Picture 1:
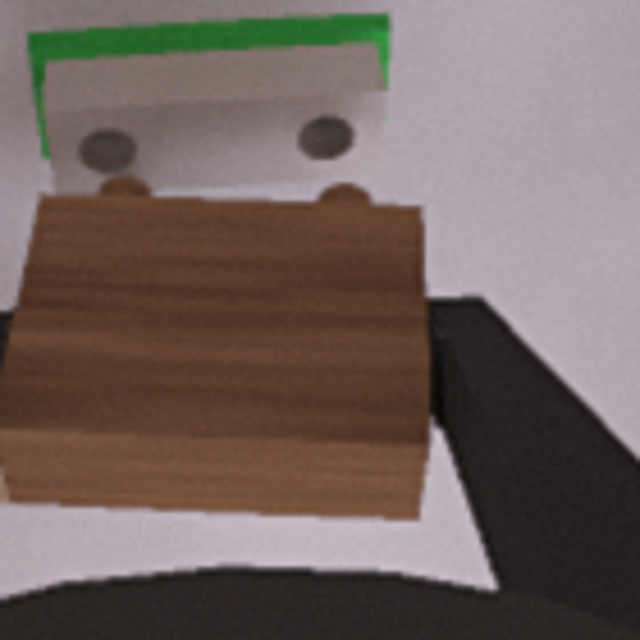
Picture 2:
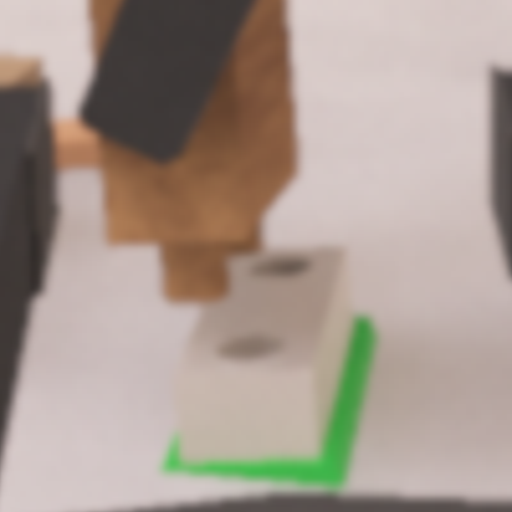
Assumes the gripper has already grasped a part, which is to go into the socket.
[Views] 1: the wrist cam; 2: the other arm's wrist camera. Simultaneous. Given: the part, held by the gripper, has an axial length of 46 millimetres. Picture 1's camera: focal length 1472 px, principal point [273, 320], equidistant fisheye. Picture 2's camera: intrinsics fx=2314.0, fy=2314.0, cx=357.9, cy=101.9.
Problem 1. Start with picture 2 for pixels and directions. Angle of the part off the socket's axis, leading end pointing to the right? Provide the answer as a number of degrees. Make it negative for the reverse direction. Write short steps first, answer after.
Leading end at [217, 274]
10 mm back along its center line: [210, 192]
If it were straight, that would be at [209, 195]
The difference has a component of 1.9 px to the right
At about 8.38 px/mm, that's 1.9 / 8.38 = 0.2 mm
Its back end leans asin(0.2 / 10) = 1° that way, so its leading end points to the left
Answer: -1
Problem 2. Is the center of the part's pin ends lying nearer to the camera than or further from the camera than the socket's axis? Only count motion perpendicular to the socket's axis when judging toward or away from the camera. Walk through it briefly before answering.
Picture 2: leading end at [217, 274], socket at [265, 305]
Picture 1: leading end at [235, 197], socket at [217, 145]
Let g be the gap along the axis, d the offset away from picture 2's camera, and s the offset to the right in picture 2
s ≈ -5.5 mm
In picture 2 it looks 4.3 mm out along the axis: 0.95 g + 0.32 d = 4.3
In picture 1 it looks 1.7 mm across the axis (right is positive): -0.99 d - 0.11 s = 1.7
Solving: g = 4.9 mm, d = -1.1 mm
Answer: nearer
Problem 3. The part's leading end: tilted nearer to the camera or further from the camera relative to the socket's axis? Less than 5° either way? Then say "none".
nearer
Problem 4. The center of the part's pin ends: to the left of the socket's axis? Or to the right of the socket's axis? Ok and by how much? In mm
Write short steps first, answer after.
Leading end at [217, 274], socket at [265, 305]
Gap along the axis ≈ 4.9 mm
Pushed straight in, it lands at [220, 313]
Its miss has a component of 45.6 px to the left
Scale that way ≈ 8.26 px/mm
Offset = 45.6 / 8.26 = 5.5 mm
Answer: left, 5.5 mm
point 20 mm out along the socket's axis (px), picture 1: [227, 251]
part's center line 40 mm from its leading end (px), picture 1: [214, 433]
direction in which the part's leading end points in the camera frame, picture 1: [0.04, -0.75, 0.66]
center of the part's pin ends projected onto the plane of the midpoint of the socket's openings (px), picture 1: [232, 172]
